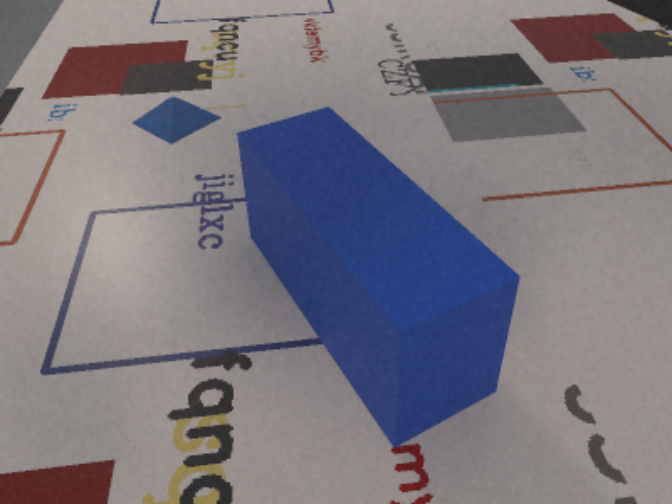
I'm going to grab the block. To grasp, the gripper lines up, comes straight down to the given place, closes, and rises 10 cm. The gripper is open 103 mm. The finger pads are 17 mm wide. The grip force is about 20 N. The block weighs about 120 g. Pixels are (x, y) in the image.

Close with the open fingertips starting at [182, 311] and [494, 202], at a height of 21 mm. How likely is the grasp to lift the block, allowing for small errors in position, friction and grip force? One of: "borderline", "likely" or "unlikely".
likely
